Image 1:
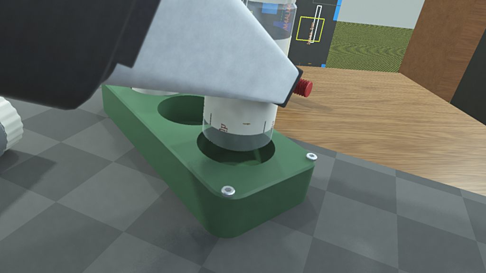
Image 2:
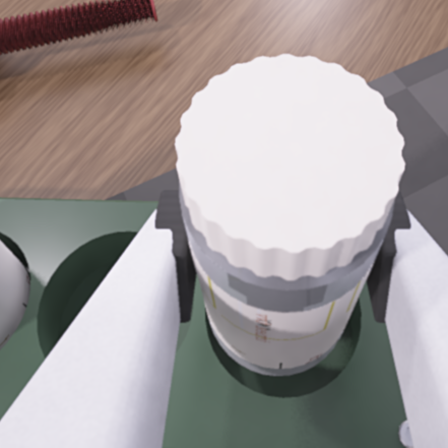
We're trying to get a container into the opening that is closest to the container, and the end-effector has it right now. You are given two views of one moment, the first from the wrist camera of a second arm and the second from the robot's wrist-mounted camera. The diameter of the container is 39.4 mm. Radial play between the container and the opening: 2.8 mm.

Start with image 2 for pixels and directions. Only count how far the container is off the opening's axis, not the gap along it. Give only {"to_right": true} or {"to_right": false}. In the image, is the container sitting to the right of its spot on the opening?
{"to_right": false}

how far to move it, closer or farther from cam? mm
closer, 1.0 mm

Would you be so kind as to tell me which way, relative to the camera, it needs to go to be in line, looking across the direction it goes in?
Toward the camera

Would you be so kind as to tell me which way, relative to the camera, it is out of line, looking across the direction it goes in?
Away from the camera
